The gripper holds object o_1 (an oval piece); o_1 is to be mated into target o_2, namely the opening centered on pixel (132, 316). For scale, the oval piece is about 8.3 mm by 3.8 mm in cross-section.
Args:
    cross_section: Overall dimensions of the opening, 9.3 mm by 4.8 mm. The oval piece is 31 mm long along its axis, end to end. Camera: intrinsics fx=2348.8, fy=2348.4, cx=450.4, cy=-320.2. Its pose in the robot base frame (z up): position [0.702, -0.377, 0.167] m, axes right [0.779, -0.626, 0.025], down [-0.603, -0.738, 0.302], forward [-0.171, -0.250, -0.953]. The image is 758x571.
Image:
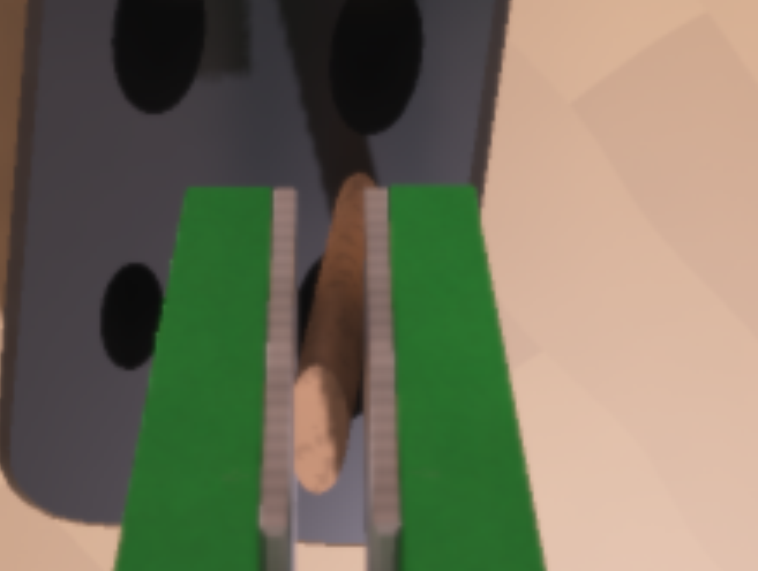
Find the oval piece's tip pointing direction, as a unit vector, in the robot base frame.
[-0.03, -0.15, -0.99]

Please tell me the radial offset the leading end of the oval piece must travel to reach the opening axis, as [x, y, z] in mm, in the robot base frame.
[-18.2, 4.6, 0.0]

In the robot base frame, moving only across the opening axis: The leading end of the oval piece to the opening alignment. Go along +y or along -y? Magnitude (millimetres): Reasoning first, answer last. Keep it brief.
Move right ≈ -16.0 mm, along [0.70, -0.72, 0.00]
Move to the far side ≈ 9.8 mm, along [-0.72, -0.70, 0.00]
y: -16.0 × -0.72 + 9.8 × -0.7 = 4.7 mm
Final answer: 4.7 mm +y

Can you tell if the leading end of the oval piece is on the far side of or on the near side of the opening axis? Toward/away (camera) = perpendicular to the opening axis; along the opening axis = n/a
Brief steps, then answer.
Tip at (359, 226), opening at (132, 316)
Gap along the axis ≈ 0.7 mm
Pushed straight in, it lands at (359, 221)
Its miss has a component of 115.6 px to the near side
Scale that way ≈ 11.79 px/mm
Offset = 115.6 / 11.79 = 9.8 mm
Final answer: near side

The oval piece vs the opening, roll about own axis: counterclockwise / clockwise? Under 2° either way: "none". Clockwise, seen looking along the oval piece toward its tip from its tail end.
counterclockwise

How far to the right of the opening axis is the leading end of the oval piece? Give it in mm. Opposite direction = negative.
16.0

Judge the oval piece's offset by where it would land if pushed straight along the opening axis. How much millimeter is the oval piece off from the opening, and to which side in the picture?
16.0 mm to the right

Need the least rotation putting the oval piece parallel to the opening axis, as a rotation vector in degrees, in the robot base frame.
[9, -2, 0]

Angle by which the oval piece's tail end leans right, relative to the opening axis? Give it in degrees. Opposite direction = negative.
-5

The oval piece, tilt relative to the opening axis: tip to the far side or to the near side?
far side

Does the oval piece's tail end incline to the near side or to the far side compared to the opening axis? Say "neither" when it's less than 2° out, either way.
near side
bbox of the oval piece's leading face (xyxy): [333, 174, 384, 278]
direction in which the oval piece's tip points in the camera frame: [0.04, -0.17, 0.99]
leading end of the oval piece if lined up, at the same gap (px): (131, 322)
